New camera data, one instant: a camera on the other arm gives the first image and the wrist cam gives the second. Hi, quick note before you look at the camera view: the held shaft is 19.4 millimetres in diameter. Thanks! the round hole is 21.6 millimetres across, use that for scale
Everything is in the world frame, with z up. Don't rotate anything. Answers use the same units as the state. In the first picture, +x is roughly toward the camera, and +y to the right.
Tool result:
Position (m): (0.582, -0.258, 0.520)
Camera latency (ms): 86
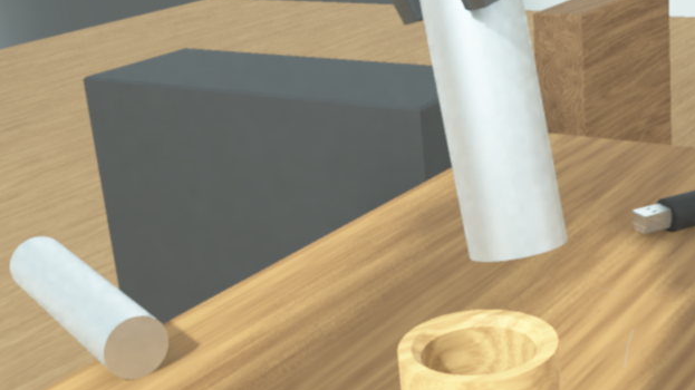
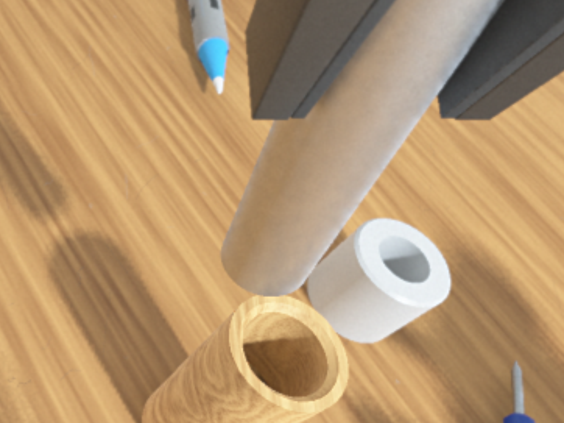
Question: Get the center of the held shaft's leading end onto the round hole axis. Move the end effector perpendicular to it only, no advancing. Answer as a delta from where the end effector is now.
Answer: (0.016, -0.011, 0.000)
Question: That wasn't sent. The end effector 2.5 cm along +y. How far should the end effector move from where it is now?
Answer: (0.000, 0.025, 0.000)
